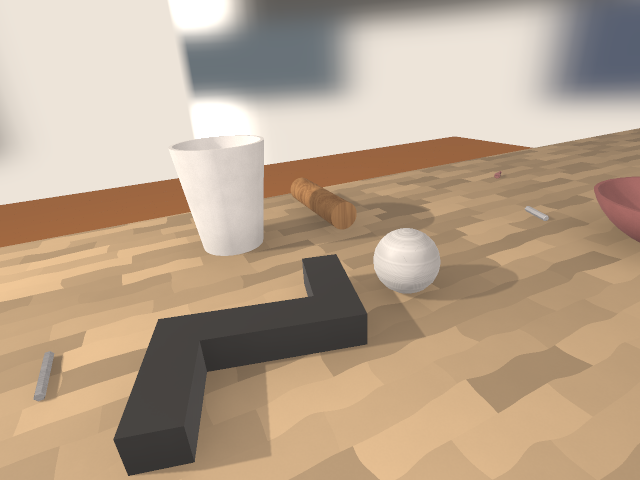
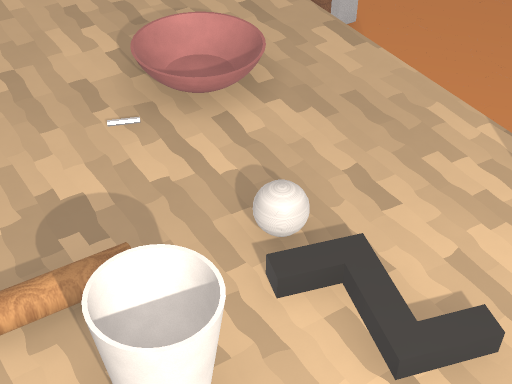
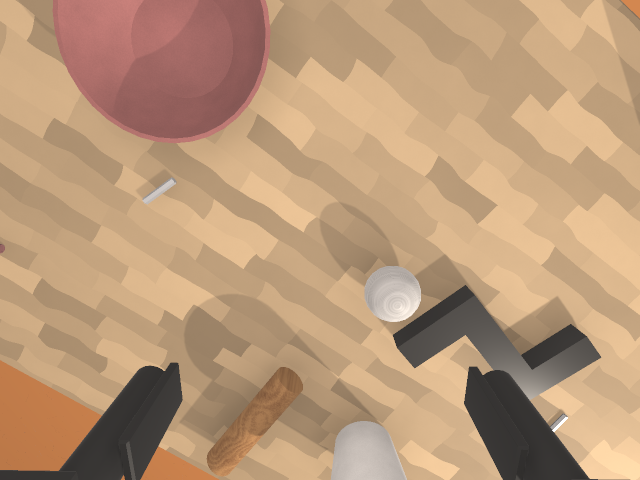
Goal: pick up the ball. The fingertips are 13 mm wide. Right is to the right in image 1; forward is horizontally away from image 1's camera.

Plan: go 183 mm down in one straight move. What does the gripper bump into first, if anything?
Nothing
